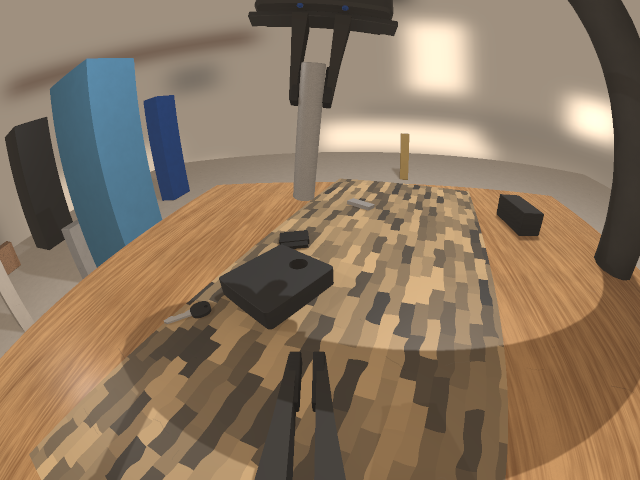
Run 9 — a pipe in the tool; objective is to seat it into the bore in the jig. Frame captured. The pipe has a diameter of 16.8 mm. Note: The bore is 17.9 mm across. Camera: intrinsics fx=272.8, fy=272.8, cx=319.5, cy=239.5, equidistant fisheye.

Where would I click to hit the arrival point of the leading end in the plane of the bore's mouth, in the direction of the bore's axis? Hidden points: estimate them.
(310, 267)
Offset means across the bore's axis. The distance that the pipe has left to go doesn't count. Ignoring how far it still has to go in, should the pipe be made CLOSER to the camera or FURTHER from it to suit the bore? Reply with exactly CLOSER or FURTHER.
FURTHER
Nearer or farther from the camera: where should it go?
farther
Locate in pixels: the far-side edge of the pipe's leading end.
(303, 192)
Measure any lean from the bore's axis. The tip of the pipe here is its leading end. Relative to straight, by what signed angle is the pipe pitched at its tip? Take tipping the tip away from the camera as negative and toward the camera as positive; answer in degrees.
-7°
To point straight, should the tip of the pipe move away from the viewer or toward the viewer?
toward
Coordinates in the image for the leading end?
(303, 196)
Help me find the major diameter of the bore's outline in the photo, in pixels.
19
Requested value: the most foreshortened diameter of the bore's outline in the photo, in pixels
10
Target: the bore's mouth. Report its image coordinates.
(298, 263)
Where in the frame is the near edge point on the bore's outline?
(298, 269)
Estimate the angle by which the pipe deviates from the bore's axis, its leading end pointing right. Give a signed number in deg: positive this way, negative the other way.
-8
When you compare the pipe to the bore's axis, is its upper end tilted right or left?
Right
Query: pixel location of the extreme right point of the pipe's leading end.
(314, 196)
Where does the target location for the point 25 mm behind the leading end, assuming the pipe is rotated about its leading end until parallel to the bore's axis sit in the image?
(301, 165)
